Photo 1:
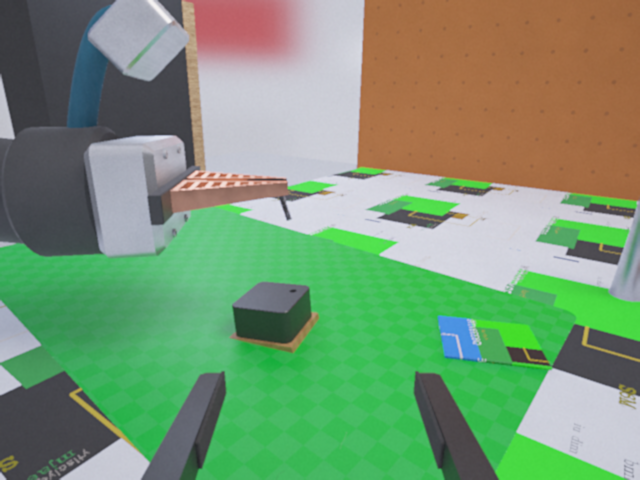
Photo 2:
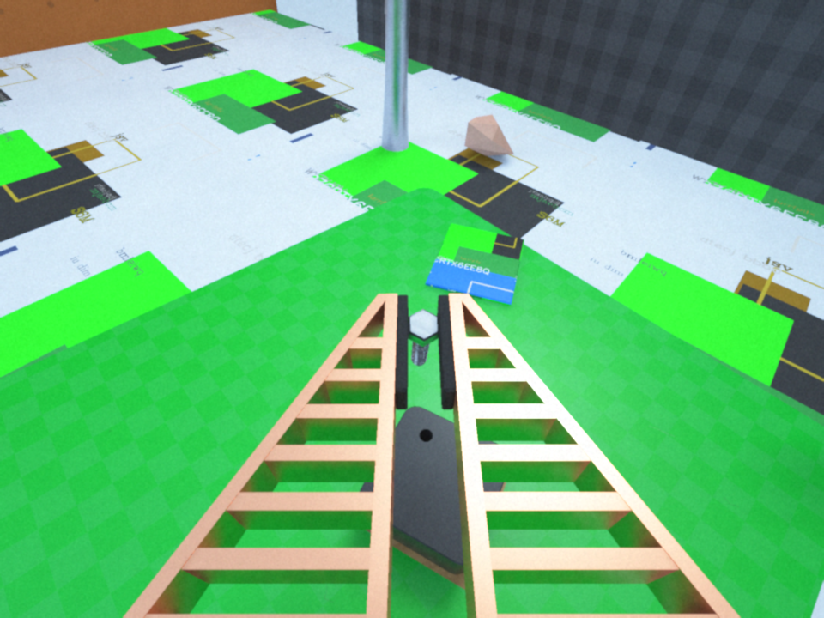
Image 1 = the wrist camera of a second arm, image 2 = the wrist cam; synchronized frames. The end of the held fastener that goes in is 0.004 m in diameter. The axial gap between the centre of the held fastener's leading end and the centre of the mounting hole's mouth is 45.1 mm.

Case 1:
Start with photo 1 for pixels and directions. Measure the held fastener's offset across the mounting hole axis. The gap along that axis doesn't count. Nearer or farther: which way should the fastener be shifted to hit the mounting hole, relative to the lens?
Nearer

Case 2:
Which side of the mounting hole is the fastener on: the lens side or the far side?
the far side

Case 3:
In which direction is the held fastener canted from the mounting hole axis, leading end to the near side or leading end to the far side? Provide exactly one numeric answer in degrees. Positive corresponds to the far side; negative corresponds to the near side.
2

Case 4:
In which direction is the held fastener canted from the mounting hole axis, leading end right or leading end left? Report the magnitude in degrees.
right, 14 deg

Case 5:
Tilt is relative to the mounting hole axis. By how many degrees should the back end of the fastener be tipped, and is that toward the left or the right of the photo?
14°, toward the right.
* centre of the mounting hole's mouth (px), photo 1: (293, 290)
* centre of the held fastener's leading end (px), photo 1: (289, 219)
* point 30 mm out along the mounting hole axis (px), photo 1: (288, 245)
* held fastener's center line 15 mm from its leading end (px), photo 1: (281, 196)
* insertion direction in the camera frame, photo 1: [0.07, 0.95, 0.30]
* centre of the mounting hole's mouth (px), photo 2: (426, 435)
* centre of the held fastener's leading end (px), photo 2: (418, 358)
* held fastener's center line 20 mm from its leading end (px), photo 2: (423, 329)
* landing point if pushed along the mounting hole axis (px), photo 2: (416, 429)
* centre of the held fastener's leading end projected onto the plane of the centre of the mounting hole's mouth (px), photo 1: (295, 288)
